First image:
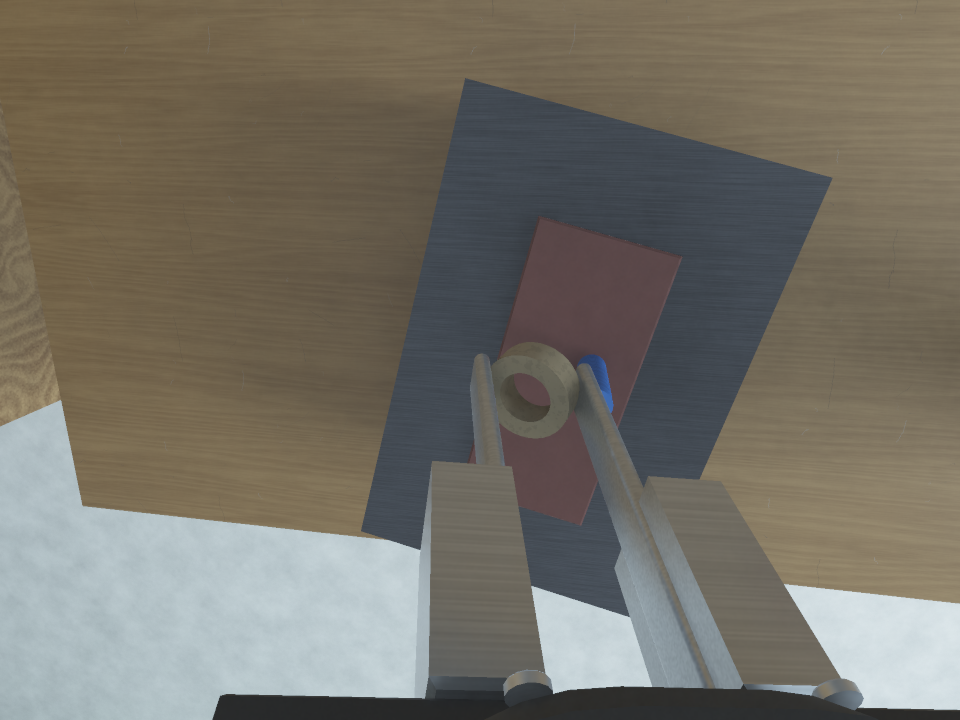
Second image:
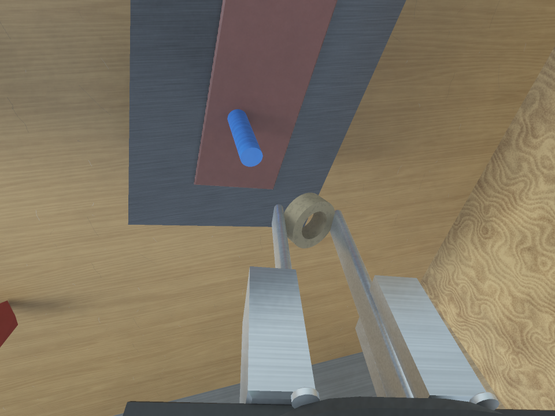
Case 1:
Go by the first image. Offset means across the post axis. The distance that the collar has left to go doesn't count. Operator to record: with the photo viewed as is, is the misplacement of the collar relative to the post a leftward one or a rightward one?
Leftward
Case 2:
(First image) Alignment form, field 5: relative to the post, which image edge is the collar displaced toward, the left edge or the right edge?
Left edge
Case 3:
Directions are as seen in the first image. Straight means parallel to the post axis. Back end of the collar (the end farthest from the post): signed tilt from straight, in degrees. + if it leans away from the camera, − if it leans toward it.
8°
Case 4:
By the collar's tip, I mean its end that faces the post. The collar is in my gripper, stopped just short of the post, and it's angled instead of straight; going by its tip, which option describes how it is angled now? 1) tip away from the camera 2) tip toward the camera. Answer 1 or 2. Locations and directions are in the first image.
2
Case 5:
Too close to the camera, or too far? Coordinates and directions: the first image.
Too close.
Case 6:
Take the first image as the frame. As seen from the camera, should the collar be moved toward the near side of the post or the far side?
far
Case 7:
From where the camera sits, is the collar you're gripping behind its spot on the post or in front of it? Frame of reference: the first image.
In front
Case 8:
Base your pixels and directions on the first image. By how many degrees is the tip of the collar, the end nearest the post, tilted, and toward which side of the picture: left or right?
19° to the right
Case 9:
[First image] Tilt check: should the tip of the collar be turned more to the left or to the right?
left
